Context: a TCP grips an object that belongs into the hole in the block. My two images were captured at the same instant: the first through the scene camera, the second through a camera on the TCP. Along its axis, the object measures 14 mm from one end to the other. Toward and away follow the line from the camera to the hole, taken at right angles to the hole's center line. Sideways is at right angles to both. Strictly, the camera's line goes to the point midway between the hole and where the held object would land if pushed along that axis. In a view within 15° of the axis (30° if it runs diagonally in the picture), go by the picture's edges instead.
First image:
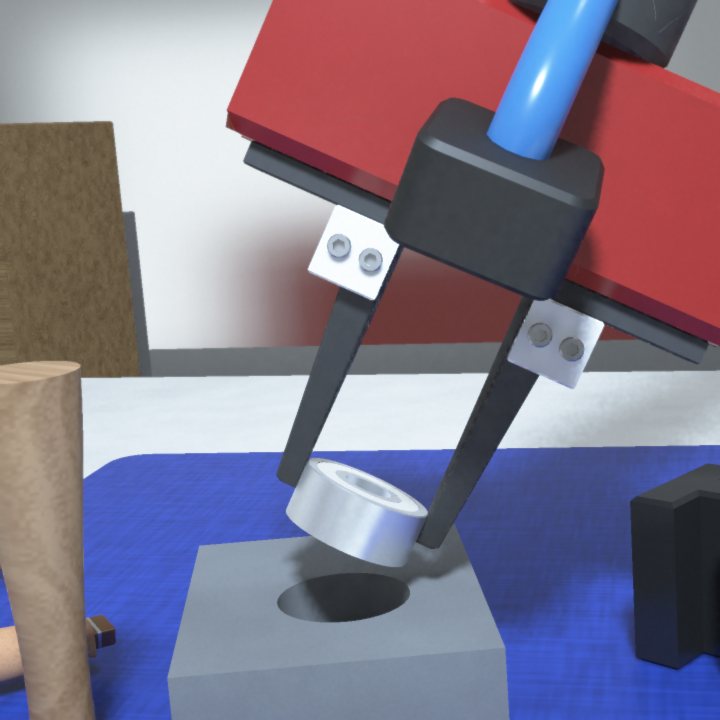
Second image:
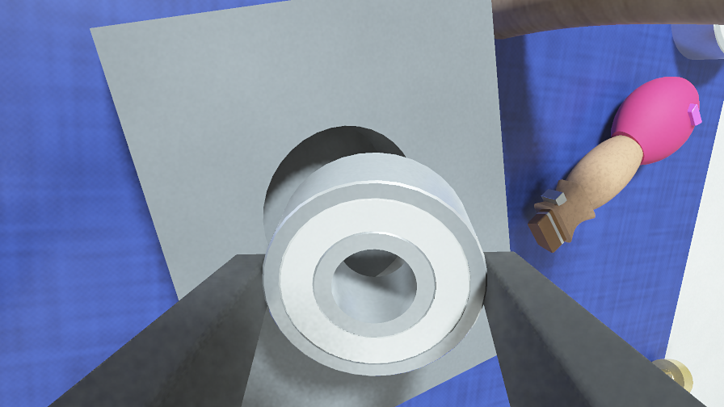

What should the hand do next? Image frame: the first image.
Swing the object's rear end 28.2° left and 3.1° to the near side, pivoting on its leading end. Move the object 2 mm left and 2 mm to the near side. Then push it straight in.
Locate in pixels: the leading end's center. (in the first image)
(346, 535)
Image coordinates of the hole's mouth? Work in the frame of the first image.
(343, 596)
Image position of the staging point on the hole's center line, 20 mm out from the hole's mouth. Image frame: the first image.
(337, 519)
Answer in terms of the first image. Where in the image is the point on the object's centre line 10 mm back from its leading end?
(362, 499)
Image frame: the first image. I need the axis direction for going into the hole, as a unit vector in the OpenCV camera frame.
[0.07, 0.98, 0.18]
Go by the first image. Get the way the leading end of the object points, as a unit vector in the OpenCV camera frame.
[-0.40, 0.91, 0.10]
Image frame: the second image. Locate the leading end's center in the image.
(374, 245)
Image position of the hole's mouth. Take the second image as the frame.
(346, 210)
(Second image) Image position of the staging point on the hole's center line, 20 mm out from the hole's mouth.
(396, 239)
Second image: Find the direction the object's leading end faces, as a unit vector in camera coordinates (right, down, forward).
[0.03, -0.37, 0.93]
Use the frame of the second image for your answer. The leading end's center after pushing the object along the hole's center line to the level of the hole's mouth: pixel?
(339, 222)
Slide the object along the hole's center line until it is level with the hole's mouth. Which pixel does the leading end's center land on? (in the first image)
(350, 592)
